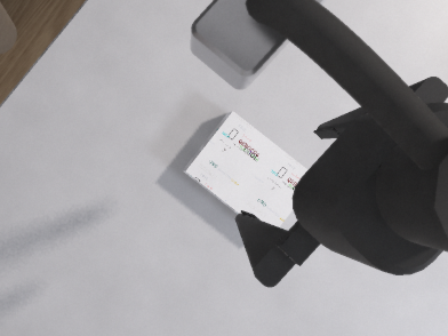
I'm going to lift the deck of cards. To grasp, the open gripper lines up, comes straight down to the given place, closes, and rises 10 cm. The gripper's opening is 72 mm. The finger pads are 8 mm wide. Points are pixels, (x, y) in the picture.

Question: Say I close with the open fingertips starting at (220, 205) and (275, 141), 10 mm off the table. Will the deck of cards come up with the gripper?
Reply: Yes.
